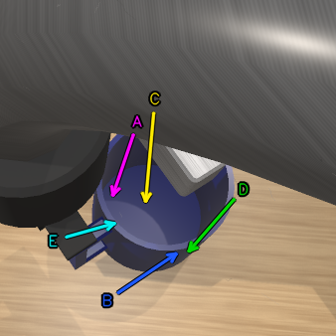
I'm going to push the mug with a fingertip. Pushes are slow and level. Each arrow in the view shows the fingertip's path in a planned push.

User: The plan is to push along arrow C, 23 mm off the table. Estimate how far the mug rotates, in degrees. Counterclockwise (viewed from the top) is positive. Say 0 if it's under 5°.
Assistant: 0
